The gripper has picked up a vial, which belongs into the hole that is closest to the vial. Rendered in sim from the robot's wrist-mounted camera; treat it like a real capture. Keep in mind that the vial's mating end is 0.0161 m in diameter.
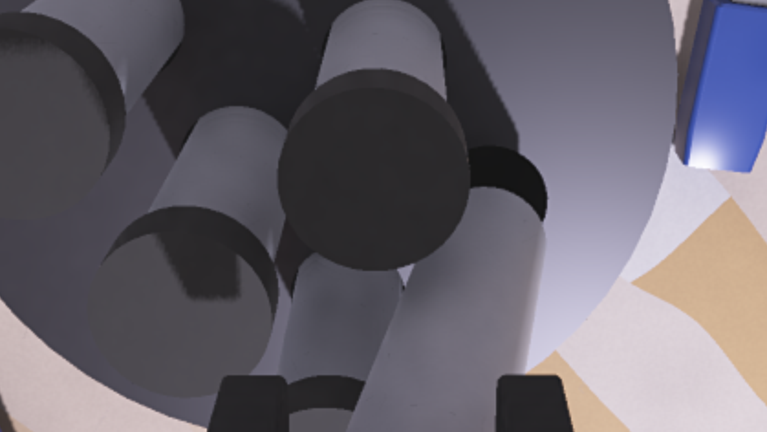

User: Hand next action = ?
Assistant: Tilt the vial's rear end 9 degrees to the right, pivoting on its tip. Shift the vial 1 mm to the right and 1 mm nearer to the camera. Then guide it straight in.
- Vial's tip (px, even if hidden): [487, 240]
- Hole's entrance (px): [488, 203]
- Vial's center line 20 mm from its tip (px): [470, 302]
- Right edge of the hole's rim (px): [547, 193]
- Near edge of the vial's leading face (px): [479, 190]
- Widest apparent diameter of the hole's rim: 119 px
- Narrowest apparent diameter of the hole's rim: 111 px
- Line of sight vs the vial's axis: 23 degrees
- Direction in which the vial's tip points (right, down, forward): [0.15, -0.43, 0.89]

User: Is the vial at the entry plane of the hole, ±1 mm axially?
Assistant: No
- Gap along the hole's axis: 12 mm
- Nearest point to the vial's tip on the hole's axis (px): [493, 232]
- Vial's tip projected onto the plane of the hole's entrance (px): [483, 210]
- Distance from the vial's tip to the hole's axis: 1 mm
